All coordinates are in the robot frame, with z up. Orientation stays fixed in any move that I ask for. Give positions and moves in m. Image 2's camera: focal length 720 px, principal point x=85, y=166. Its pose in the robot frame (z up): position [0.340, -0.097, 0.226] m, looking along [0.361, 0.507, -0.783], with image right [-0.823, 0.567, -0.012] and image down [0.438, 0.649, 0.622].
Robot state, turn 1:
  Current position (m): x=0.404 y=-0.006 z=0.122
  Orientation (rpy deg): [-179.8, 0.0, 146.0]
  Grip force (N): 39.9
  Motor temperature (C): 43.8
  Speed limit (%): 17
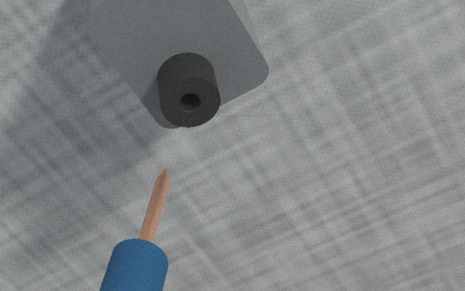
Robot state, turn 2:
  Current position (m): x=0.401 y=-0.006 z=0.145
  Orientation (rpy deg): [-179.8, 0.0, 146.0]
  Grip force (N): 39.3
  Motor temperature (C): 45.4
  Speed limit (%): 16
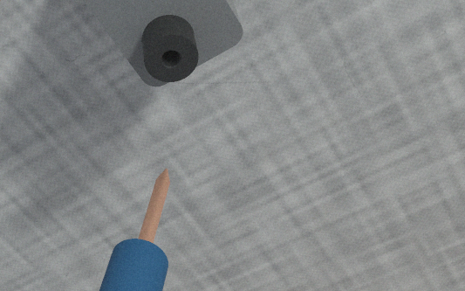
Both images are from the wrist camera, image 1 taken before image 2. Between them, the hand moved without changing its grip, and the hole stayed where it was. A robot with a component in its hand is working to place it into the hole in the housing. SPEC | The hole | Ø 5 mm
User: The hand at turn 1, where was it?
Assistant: x=0.404 y=-0.006 z=0.122

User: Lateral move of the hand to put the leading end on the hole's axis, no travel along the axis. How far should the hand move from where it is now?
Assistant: x=-0.009 y=-0.007 z=0.000

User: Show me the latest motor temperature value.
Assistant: 45.4 C
